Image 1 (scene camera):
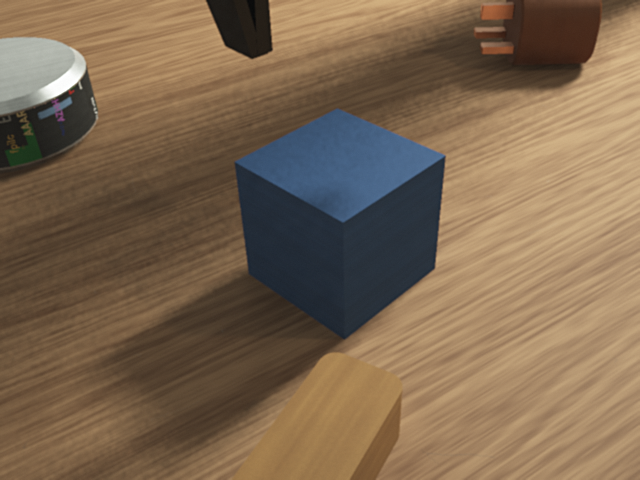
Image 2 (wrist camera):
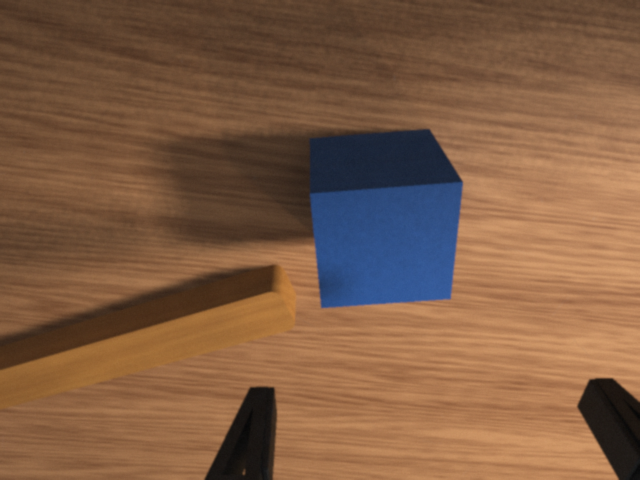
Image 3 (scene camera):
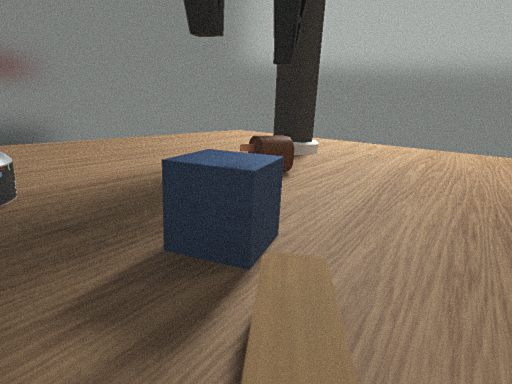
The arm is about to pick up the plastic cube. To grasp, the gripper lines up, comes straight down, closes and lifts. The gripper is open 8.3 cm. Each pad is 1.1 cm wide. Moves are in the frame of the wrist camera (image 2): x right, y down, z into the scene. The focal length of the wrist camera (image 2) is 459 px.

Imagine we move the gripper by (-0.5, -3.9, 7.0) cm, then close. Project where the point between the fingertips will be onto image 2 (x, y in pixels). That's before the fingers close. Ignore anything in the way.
(378, 248)

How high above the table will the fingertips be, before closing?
2.4 cm

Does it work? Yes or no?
Yes

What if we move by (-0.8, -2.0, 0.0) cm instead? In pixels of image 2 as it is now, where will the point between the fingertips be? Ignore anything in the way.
(401, 324)

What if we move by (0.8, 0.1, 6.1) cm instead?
(412, 346)

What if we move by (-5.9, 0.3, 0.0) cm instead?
(210, 407)

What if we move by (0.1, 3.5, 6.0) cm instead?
(397, 431)
